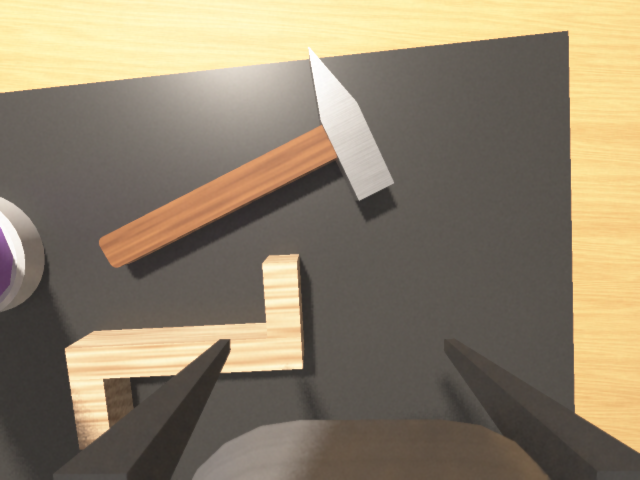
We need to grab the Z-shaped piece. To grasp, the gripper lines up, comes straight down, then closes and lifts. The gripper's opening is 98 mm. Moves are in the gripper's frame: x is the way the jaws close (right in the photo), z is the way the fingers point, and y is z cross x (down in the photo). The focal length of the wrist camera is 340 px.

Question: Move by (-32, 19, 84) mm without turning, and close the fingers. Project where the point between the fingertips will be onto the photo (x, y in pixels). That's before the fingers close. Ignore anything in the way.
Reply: (285, 319)

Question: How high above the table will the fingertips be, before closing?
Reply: 17 mm

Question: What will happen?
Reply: It's held firmly, and lifts cleanly.
